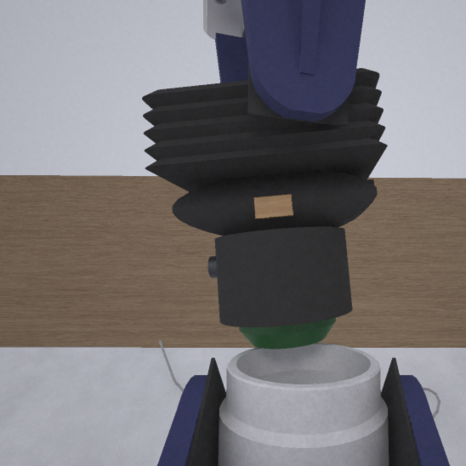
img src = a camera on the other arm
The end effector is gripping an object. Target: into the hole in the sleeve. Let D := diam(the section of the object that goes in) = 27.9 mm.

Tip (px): [289, 338]
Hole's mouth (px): [303, 360]
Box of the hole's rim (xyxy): [236, 344, 370, 384]
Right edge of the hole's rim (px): [369, 359]
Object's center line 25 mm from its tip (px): [282, 252]
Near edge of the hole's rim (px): [305, 384]
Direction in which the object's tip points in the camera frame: [0.08, 0.99, -0.09]
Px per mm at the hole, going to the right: 4.2
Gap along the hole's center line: 1 mm
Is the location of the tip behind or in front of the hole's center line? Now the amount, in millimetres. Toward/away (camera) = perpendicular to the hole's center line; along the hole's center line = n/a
16 mm behind
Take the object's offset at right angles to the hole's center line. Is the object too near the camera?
No
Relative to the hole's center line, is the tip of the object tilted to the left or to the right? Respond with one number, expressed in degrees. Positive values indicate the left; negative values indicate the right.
-5
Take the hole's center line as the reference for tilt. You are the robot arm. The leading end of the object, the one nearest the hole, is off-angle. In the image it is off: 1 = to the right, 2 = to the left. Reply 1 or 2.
1
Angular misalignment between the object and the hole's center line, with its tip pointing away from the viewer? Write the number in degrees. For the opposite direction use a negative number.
0
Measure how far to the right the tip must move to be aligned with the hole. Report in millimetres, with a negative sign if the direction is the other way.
4
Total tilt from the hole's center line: 5 degrees
